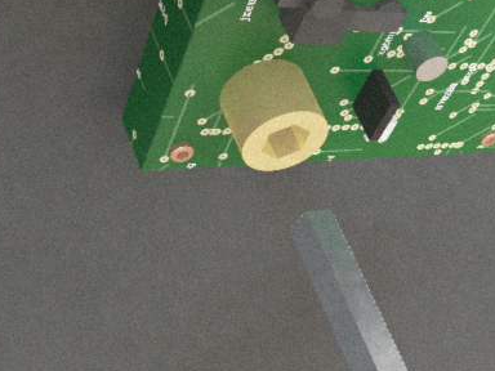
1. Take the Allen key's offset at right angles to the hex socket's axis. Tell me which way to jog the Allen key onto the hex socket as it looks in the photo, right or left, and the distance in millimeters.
Right, 1.5 millimeters

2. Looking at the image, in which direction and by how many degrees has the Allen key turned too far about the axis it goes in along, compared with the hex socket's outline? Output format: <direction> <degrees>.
clockwise 23

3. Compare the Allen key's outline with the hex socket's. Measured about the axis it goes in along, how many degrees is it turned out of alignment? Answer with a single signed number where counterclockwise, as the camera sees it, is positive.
-23 degrees

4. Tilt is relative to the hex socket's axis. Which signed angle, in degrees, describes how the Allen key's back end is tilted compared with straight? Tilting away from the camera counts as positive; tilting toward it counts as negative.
-7°

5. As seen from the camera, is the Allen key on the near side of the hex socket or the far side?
near
